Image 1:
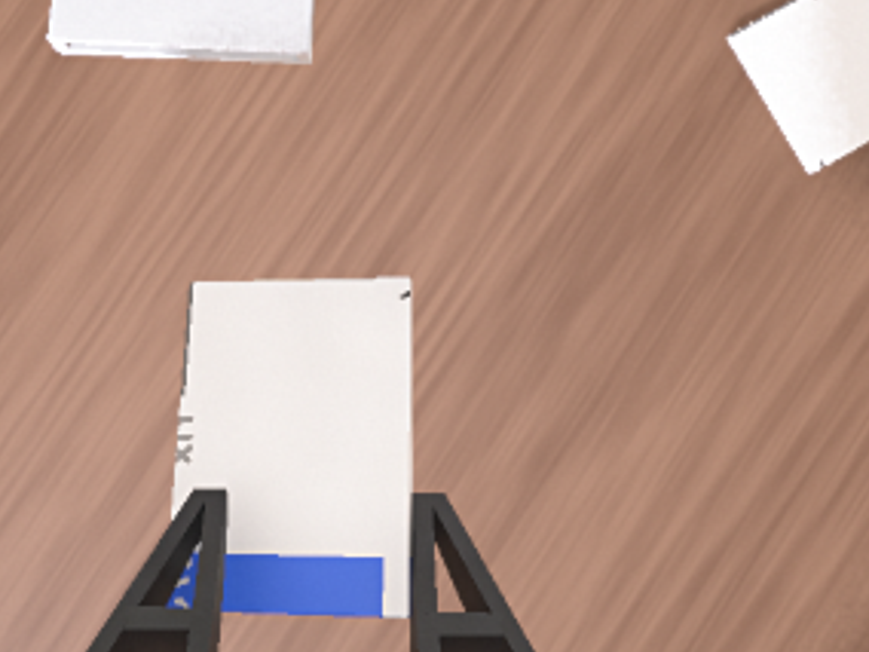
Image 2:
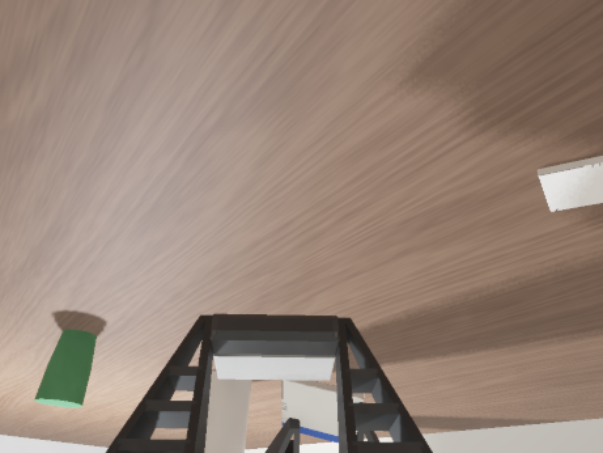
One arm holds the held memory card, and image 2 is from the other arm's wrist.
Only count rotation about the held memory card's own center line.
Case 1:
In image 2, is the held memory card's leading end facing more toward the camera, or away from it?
Toward

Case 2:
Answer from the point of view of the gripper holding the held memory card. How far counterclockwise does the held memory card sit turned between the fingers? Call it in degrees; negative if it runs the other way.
14

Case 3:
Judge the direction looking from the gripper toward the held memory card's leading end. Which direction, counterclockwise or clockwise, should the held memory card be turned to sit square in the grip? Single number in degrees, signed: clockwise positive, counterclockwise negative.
14

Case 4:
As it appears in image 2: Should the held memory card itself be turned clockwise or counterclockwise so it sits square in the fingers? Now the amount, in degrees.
14 degrees counterclockwise

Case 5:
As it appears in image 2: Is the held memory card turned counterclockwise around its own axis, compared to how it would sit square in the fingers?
No
